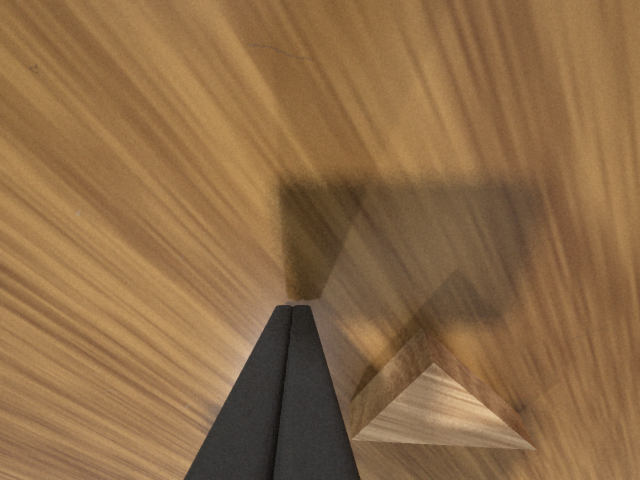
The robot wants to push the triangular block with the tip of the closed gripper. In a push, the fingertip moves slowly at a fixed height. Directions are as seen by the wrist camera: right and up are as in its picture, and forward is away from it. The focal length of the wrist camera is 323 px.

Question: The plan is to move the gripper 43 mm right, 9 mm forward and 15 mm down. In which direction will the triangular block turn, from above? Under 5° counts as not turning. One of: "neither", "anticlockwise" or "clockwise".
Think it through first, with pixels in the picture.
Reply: The push goes from (295, 322) to (438, 364).
In the picture, it goes mostly right.
The center of mass is at (436, 402).
The push's line passes above the center of mass.
Pushing right, above the center of mass, turns it clockwise.
Answer: clockwise
